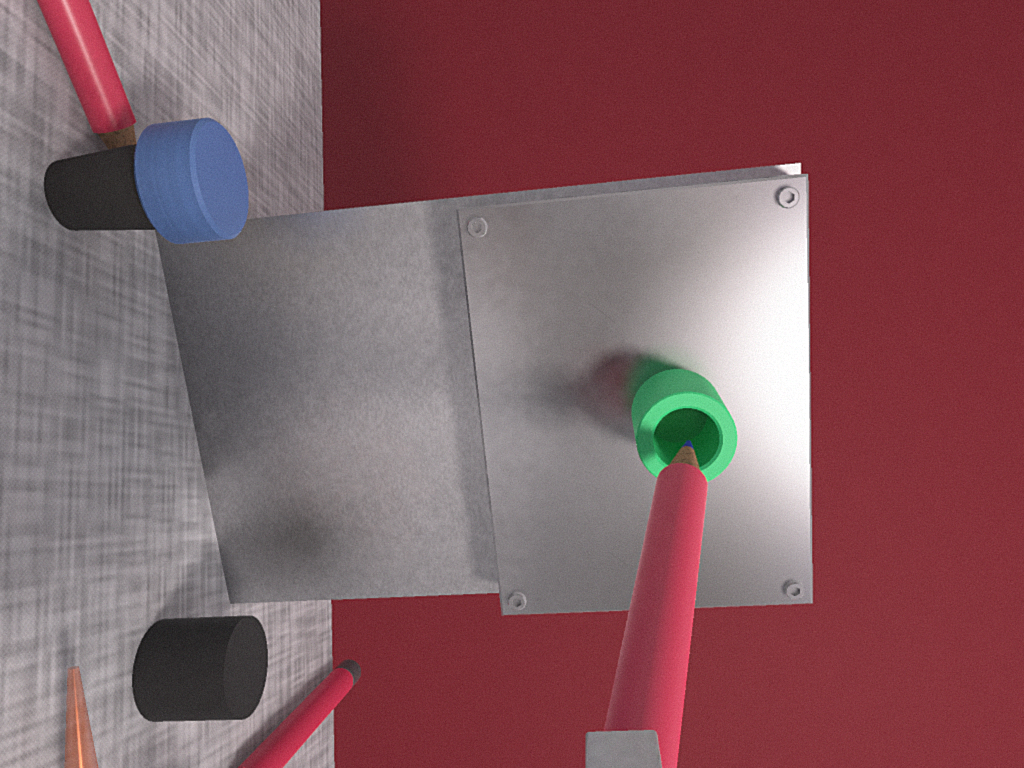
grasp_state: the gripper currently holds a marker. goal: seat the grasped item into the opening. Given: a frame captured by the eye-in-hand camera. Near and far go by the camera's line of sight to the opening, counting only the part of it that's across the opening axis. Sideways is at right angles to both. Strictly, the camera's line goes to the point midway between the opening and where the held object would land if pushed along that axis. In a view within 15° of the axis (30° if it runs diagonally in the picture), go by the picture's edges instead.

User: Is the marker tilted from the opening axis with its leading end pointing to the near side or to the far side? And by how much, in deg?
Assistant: 9° to the near side
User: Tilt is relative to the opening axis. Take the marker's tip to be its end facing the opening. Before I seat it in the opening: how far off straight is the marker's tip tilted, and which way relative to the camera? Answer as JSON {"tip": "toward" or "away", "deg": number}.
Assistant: {"tip": "toward", "deg": 9}
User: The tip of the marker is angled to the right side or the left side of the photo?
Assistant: It is angled to the right side.
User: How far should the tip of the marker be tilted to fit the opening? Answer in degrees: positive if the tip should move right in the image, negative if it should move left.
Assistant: -14°
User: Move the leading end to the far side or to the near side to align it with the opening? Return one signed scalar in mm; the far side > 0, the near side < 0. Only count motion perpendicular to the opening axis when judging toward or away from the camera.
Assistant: -0.6
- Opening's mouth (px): [686, 440]
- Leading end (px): [688, 442]
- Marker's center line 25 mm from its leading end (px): [679, 498]
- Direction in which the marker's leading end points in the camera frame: [0.27, -0.45, 0.85]
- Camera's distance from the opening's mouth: 20.8 cm
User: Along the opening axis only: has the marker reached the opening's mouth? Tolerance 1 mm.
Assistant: Yes
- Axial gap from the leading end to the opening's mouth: 0.3 mm
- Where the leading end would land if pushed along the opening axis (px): [688, 441]
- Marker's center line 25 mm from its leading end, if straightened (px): [701, 477]
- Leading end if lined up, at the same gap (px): [686, 440]
